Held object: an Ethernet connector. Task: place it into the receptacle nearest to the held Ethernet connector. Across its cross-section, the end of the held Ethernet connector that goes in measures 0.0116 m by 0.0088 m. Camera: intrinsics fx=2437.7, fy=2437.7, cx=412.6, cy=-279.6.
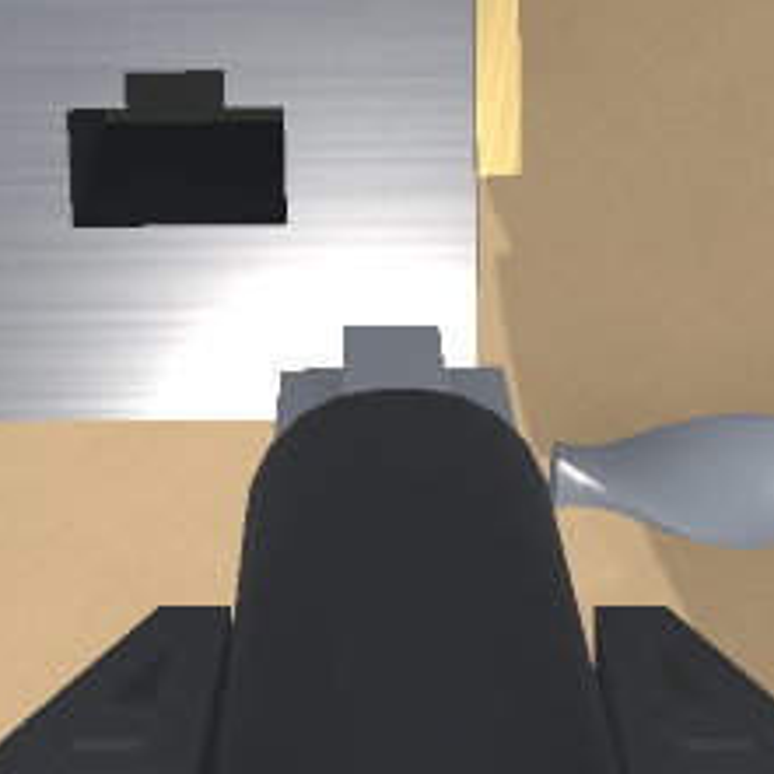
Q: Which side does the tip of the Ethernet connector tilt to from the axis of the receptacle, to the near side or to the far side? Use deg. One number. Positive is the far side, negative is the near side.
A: 12

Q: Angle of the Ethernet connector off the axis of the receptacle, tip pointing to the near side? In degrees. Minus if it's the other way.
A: -12

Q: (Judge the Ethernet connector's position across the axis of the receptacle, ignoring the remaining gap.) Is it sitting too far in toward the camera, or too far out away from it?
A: Too far out away from it

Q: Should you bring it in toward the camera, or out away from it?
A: In toward the camera
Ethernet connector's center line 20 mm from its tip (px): [401, 575]
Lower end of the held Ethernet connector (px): [391, 429]
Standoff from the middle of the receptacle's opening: 12 mm
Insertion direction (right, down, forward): [0.00, -0.23, 0.97]
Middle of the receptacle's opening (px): [177, 167]
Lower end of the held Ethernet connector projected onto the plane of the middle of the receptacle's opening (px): [393, 318]
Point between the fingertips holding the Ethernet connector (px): [413, 706]
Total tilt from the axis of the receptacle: 12°
